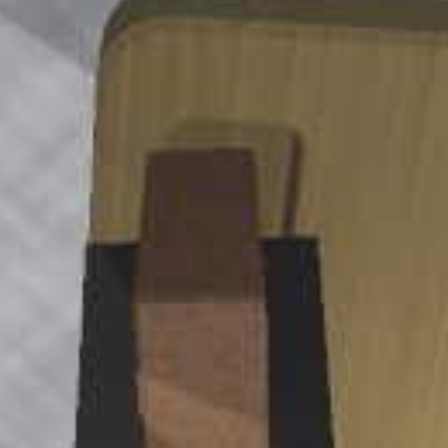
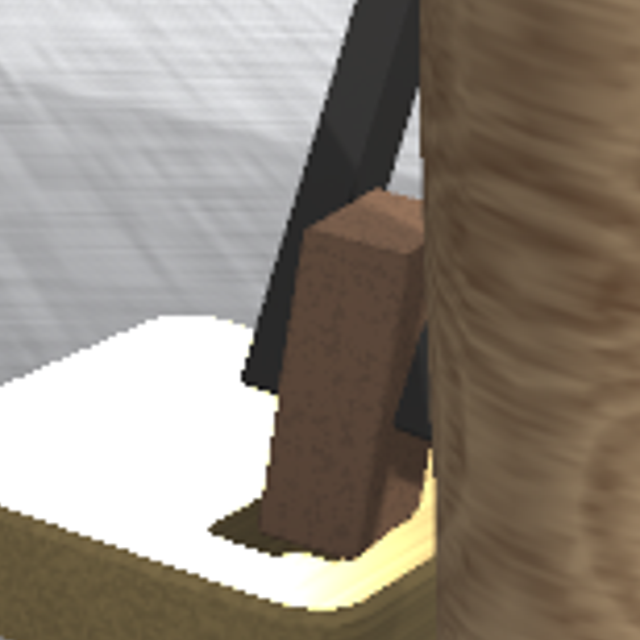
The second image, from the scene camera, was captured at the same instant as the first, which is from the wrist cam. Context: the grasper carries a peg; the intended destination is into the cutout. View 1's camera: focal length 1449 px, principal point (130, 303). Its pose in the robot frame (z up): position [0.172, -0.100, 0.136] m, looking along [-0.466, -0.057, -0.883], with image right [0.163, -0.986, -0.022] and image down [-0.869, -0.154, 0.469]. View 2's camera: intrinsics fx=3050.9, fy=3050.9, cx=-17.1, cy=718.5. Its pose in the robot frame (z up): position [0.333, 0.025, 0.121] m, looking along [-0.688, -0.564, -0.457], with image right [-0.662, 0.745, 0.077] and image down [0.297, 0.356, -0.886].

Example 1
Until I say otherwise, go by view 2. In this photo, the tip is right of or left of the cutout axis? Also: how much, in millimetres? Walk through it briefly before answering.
Tip at (338, 521), cutout at (311, 521)
Gap along the axis ≈ 0.3 mm
Pushed straight in, it lands at (338, 524)
Its miss has a component of 26.7 px right
Scale that way ≈ 11.05 px/mm
Offset = 26.7 / 11.05 = 2.4 mm
Answer: Right, 2.4 mm
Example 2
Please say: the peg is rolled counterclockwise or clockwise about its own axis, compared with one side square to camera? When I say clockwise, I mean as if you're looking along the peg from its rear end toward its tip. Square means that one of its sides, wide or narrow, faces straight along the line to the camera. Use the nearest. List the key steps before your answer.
Across its tip, its midline runs from (293, 507) to (384, 535)
Square to the camera, that would run from (289, 513) to (388, 529)
So it's rolled about 19° clockwise
Answer: Clockwise
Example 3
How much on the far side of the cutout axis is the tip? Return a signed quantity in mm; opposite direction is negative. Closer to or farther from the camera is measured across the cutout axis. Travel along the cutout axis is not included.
0.0
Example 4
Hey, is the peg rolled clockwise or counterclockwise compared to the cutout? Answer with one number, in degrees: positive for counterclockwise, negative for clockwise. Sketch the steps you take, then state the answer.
Across its tip, its midline runs from (293, 507) to (384, 535)
Matched to the cutout, that would run from (296, 505) to (382, 537)
So it's rolled about 7° counterclockwise
Answer: 7
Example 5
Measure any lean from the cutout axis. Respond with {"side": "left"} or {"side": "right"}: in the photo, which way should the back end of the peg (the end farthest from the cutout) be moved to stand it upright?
{"side": "left"}
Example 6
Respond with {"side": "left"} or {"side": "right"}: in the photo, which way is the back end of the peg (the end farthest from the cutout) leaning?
{"side": "right"}
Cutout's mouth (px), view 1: (227, 217)
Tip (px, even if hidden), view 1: (203, 228)
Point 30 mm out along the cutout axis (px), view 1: (242, 384)
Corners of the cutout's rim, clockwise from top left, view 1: (169, 120), (304, 128), (282, 308), (155, 301)
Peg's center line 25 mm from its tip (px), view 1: (202, 366)
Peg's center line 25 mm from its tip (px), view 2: (384, 259)
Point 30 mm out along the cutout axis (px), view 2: (355, 203)
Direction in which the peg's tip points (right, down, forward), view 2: [-0.10, 0.88, 0.46]
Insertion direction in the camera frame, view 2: [-0.08, 0.89, 0.46]
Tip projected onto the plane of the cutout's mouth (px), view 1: (203, 226)
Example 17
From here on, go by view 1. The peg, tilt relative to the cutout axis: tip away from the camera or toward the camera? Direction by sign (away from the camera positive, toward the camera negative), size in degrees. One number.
-1
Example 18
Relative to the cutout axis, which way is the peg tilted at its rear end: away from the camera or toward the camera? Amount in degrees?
Away, 1 degree
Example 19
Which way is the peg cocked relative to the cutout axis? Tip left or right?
Right
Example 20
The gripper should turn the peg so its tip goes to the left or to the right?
So the tip goes to the left.
